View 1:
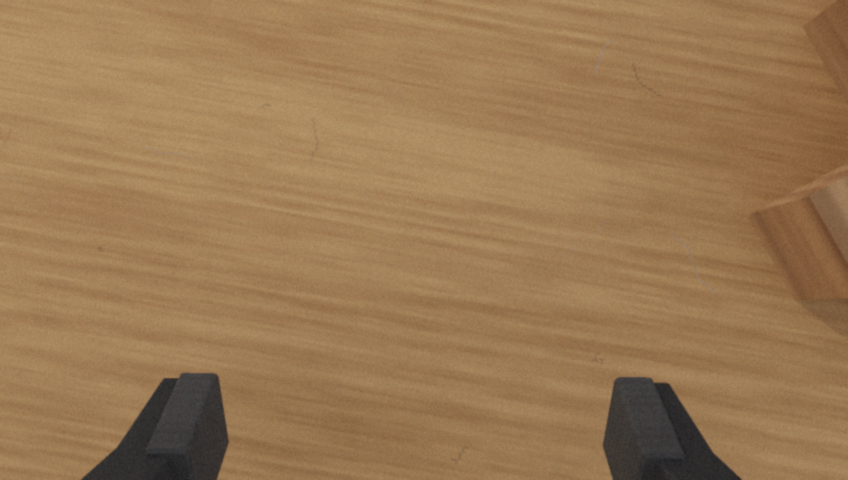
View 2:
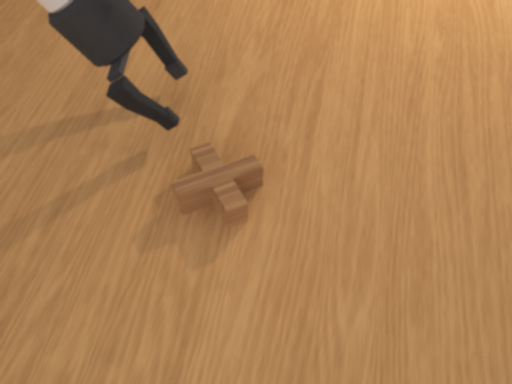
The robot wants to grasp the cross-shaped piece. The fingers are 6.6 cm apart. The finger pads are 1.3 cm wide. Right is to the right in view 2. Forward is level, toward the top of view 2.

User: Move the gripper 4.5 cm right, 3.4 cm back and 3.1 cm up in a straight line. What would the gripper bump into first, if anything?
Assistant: Nothing
